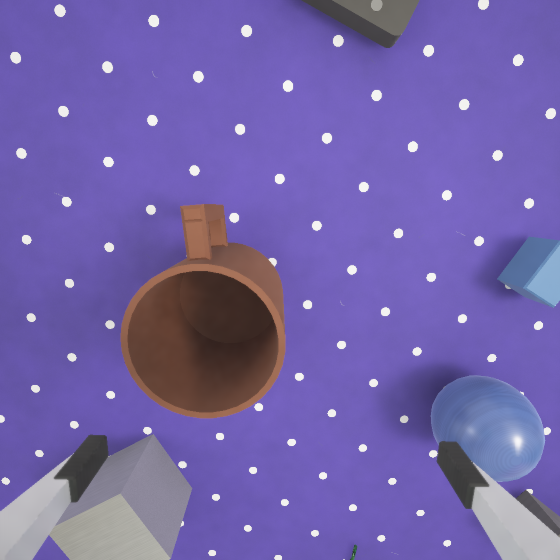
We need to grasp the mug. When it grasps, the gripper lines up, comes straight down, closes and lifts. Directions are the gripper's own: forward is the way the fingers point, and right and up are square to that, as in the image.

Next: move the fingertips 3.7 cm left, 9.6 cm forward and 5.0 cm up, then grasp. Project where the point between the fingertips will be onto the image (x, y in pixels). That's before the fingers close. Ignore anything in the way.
(208, 244)

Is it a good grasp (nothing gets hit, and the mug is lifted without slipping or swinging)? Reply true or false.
true

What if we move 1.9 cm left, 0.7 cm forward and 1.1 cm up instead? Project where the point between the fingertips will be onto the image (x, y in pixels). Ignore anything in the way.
(212, 399)
